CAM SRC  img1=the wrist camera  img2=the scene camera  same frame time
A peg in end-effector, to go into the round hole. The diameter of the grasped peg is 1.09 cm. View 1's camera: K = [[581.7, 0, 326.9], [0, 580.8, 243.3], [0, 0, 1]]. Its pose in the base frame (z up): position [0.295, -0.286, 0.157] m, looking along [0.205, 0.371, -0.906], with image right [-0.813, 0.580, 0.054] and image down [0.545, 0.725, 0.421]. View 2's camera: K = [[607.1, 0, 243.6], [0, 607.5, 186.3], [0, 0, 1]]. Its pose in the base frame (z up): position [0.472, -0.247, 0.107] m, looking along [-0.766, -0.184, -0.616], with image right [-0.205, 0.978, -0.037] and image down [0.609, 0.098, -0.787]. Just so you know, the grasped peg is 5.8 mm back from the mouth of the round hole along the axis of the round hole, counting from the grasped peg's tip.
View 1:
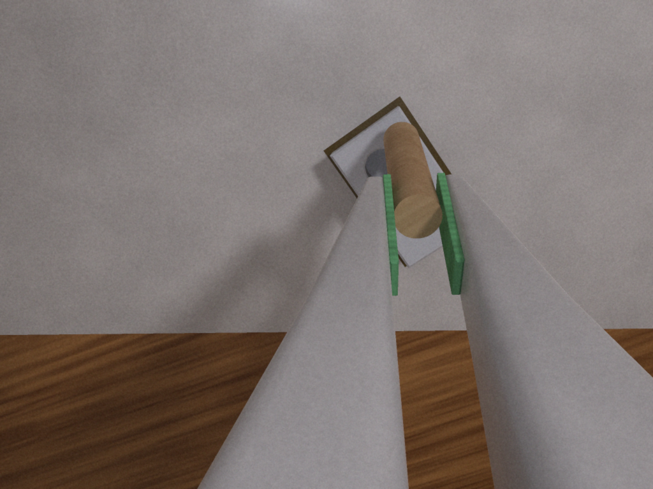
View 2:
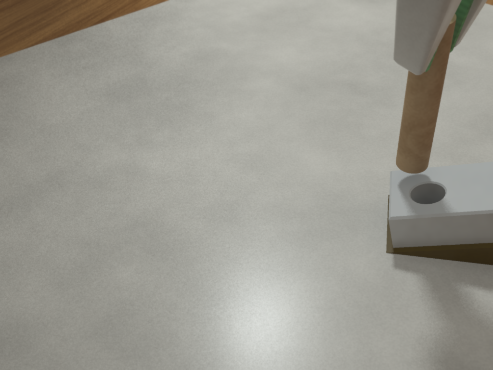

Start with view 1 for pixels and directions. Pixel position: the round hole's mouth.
(382, 166)
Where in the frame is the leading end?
(401, 139)
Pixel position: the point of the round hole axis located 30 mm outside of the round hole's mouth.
(384, 179)
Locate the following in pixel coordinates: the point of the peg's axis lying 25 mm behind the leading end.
(407, 168)
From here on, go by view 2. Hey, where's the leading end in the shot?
(411, 162)
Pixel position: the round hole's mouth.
(427, 192)
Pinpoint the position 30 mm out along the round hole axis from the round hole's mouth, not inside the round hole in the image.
(418, 115)
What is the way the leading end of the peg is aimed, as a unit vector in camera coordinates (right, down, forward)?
[0.07, 0.71, 0.70]
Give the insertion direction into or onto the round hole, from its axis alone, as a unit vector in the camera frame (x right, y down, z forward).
[0.26, 0.79, 0.56]
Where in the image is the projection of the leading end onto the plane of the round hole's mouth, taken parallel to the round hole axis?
(413, 176)
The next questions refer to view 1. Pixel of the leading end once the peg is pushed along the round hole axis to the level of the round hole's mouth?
(400, 137)
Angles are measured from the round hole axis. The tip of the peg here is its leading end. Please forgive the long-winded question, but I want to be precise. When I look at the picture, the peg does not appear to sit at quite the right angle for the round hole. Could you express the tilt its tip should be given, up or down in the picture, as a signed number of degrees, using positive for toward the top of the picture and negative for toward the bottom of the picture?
-14°
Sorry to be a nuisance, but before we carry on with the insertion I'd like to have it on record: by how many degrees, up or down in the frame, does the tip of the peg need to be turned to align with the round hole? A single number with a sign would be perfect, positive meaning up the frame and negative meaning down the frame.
-14°
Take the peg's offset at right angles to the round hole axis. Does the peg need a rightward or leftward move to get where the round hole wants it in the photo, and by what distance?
Leftward, 5 mm
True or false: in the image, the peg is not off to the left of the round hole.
True
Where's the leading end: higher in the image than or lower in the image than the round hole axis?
Higher
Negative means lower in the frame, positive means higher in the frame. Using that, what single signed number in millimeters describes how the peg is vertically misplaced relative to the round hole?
+9 mm
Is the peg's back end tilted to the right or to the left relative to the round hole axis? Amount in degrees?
2° right
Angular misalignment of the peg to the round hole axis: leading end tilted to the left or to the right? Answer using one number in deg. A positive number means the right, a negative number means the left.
-2
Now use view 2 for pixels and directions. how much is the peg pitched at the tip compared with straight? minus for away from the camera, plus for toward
-7°
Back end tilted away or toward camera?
toward
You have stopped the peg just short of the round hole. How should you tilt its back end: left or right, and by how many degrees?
Left, 12°
